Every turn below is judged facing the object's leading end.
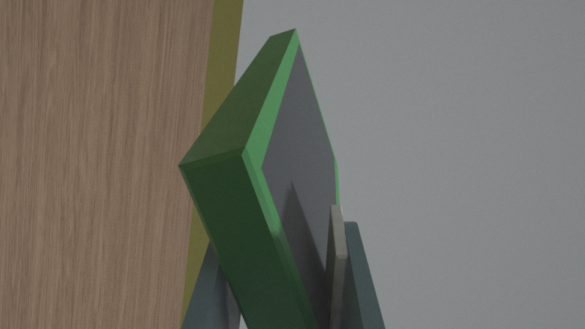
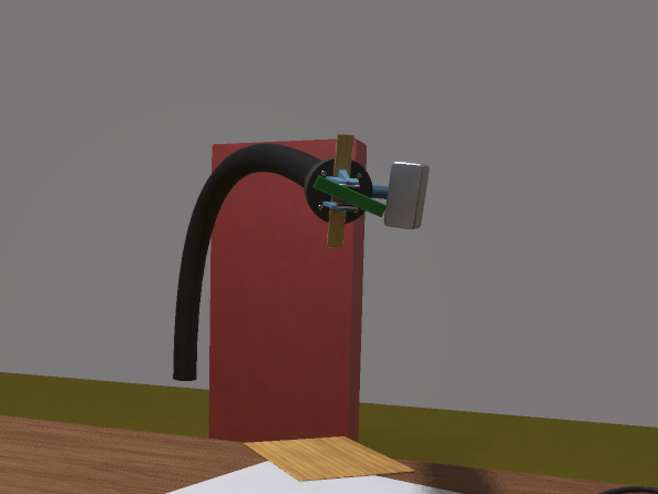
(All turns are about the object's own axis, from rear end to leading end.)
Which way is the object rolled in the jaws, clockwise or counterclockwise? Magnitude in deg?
19.2° clockwise
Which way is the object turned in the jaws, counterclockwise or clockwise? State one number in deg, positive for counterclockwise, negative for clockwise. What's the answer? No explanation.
-19.2
